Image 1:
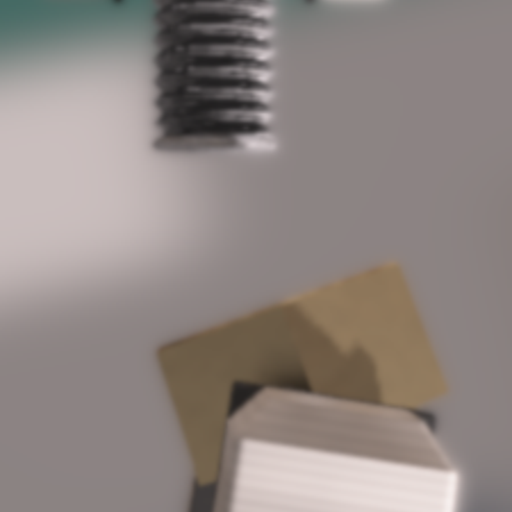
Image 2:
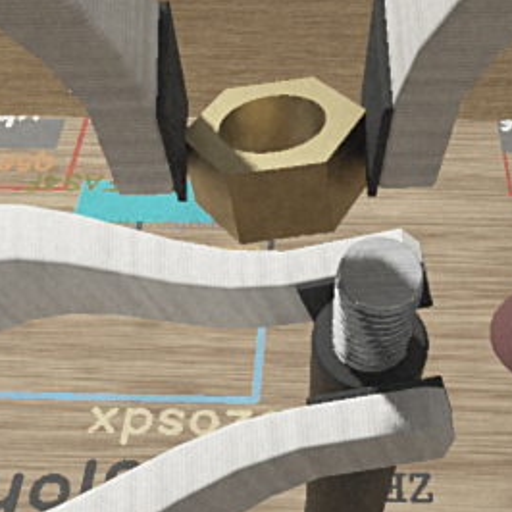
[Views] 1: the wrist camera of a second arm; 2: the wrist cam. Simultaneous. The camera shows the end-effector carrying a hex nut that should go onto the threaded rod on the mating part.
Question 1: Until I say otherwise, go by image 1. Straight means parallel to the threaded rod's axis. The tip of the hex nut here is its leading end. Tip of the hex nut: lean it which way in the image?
Right
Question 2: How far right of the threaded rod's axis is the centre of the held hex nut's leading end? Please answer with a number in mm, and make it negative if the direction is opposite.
+4.2
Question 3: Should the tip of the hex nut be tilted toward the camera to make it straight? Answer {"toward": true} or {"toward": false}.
{"toward": true}
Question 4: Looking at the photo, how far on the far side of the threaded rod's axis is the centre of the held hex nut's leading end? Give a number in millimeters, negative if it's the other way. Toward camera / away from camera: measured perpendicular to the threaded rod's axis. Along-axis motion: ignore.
-10.4
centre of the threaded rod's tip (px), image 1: (213, 150)
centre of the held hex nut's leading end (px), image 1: (273, 305)
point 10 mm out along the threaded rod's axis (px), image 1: (213, 283)
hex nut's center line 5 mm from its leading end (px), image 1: (300, 379)
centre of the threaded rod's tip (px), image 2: (380, 271)
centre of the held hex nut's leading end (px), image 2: (283, 193)
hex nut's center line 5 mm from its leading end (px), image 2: (276, 152)
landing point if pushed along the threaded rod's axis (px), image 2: (284, 248)
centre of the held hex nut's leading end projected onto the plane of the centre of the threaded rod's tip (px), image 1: (272, 139)
